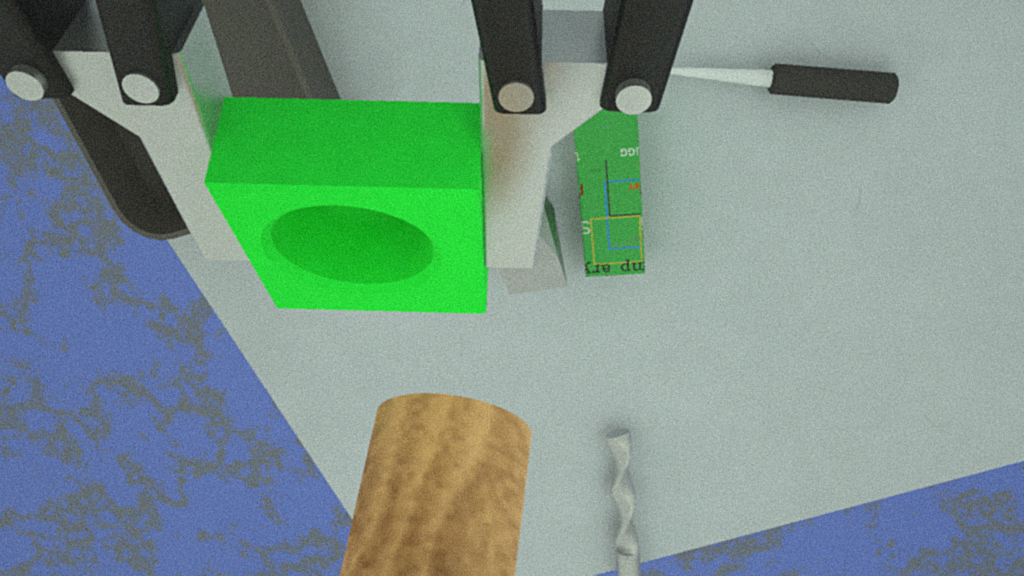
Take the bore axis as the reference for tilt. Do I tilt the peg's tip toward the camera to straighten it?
Yes.
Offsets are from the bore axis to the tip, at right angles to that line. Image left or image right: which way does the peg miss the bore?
Image right
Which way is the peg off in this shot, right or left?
It's off to the right.
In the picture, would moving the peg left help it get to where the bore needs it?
Yes
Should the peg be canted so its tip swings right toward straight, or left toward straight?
Left
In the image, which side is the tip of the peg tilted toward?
Right
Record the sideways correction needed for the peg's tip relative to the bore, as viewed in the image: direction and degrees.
Left, 6.0°
